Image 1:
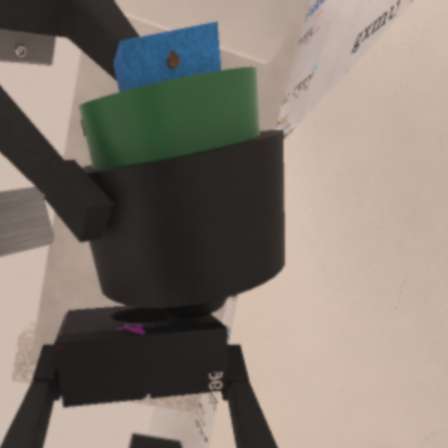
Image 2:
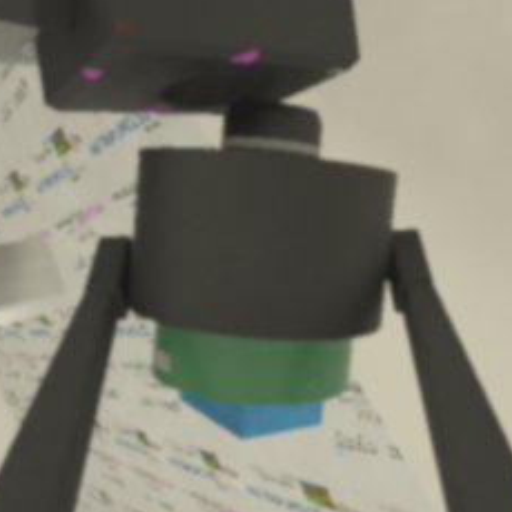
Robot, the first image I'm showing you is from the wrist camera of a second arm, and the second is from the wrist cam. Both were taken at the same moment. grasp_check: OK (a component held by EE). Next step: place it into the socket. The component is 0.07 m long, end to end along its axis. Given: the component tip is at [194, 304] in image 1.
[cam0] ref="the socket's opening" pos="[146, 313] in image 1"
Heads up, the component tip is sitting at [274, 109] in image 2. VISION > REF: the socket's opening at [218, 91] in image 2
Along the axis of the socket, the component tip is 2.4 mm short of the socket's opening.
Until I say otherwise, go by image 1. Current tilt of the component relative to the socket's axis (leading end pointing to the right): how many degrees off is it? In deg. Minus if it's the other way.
7
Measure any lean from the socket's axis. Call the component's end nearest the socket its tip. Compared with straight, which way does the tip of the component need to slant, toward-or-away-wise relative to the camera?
Toward the camera
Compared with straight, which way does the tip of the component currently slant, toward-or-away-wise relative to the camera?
Away from the camera
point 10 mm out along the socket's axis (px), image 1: [145, 283]
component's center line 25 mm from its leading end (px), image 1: [184, 228]
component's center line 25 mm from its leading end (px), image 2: [264, 221]
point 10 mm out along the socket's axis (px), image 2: [225, 140]
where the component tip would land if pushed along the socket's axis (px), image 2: [272, 98]
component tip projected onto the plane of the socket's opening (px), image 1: [194, 311]
